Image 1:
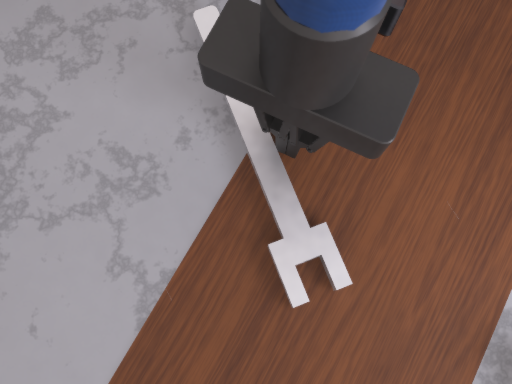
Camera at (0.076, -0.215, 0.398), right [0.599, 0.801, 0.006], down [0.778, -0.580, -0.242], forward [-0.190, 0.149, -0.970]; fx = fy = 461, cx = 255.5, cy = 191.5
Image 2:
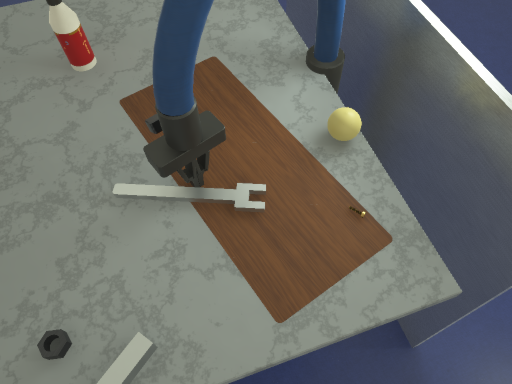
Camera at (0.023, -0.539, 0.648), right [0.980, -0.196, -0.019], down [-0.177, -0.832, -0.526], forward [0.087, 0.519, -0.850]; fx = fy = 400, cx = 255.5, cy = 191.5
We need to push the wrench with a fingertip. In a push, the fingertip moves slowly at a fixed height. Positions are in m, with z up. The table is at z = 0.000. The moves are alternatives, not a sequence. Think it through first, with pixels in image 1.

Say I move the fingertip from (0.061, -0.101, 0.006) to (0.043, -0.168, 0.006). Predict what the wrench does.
Center of mass: (263, 156)
Path: (348, 211) to (274, 240)
Looking along the push, its line passes 0.073 m left of the center of mass.
Pushing on the left turns it clockwise.
Answer: It slides, and turns clockwise by about 20° (seen from above).

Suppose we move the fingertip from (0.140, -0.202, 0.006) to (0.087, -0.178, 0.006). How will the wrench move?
Center of mass: (263, 156)
Path: (313, 362) to (296, 289)
Looking along the push, its line passes 0.001 m right of the center of mass.
That leaves almost no lever to turn it.
Answer: It slides along with almost no turn.

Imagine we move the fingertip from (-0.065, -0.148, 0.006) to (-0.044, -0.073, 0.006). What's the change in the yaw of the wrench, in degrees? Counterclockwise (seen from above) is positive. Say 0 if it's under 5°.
Center of mass: (263, 156)
Path: (219, 132) to (298, 103)
Looking along the push, its line passes 0.036 m left of the center of mass.
Pushing on the left turns it clockwise.
Answer: -30

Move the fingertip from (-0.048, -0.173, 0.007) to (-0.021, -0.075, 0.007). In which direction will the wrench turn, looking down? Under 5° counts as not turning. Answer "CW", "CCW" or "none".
Center of mass: (263, 156)
Path: (207, 162) to (312, 123)
Looking along the push, its line passes 0.013 m left of the center of mass.
Pushing on the left turns it clockwise.
Answer: CW

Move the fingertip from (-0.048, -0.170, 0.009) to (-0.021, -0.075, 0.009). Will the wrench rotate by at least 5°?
Center of mass: (263, 156)
Path: (210, 160) to (313, 122)
Looking along the push, its line passes 0.013 m left of the center of mass.
Pushing on the left turns it clockwise.
Answer: Yes
